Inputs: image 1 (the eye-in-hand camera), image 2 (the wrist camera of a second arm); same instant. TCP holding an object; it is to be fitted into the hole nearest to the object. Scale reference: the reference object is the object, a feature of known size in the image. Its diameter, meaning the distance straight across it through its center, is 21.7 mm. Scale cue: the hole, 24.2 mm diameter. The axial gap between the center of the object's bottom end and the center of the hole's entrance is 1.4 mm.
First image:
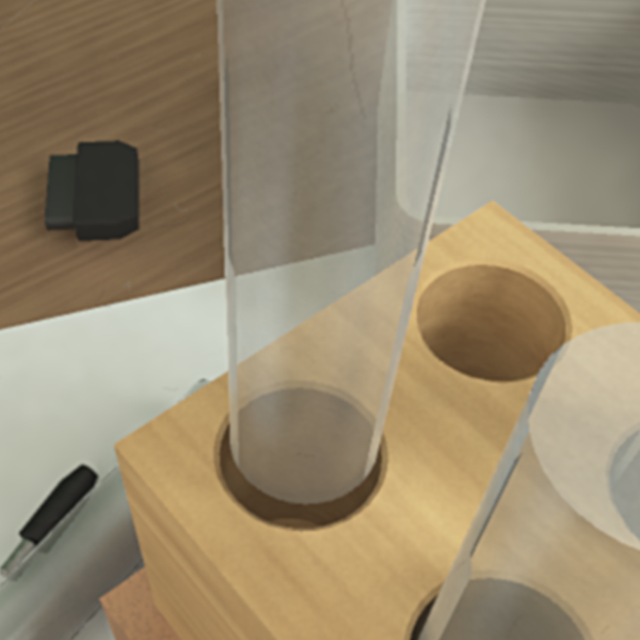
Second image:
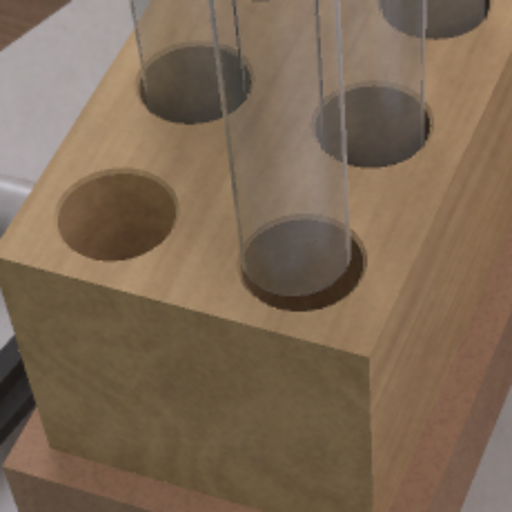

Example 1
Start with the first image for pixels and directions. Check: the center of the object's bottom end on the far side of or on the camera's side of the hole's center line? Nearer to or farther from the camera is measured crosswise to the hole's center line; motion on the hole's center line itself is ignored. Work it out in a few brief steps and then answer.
The first image: lower end at [303, 441], hole at [300, 452]
The second image: lower end at [296, 257], hole at [302, 261]
Let g be the gap along the axis, d the offset away from the first image's camera, and s the offset to the right in the first image
s ≈ 0.3 mm
In the first image it looks 1.6 mm out along the axis: 0.51 g + 0.86 d = 1.6
In the second image it looks 0.9 mm out along the axis: 0.68 g - 0.27 d + 0.69 s = 0.9
Solving: g = 1.4 mm, d = 1.0 mm
So: Far side
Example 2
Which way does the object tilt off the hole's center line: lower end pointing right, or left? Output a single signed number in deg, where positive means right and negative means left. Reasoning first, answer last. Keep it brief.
Lower end at [303, 441]
50 mm back along its center line: [330, 184]
If it were straight, that would be at [325, 184]
The difference has a component of 4.6 px right
At about 9.96 px/mm, that's 4.6 / 9.96 = 0.5 mm
Its top leans asin(0.5 / 50) = 1° that way, so its lower end points left
So: -1
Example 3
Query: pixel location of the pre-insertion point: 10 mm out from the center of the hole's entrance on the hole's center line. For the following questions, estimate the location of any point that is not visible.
[303, 415]
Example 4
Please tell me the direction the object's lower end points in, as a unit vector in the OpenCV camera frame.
[-0.01, 0.52, 0.85]
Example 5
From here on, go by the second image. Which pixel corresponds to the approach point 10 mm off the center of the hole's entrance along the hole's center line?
[299, 226]
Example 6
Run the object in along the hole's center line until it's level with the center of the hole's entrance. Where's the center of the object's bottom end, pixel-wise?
[296, 262]
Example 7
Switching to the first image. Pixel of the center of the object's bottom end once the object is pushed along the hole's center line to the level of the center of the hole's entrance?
[303, 446]
